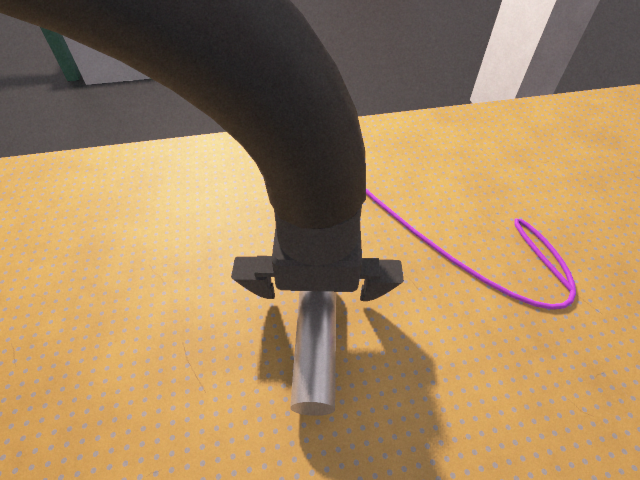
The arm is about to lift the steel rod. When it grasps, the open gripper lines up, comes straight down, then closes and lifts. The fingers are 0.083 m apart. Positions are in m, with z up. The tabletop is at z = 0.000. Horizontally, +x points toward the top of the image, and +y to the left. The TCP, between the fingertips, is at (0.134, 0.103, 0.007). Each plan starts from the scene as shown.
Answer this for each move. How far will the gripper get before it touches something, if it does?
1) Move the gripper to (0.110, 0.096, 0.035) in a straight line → All the way
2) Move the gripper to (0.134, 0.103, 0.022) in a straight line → All the way
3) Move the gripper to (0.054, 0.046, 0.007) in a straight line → About 0.040 m
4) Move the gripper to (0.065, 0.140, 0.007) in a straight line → About 0.055 m
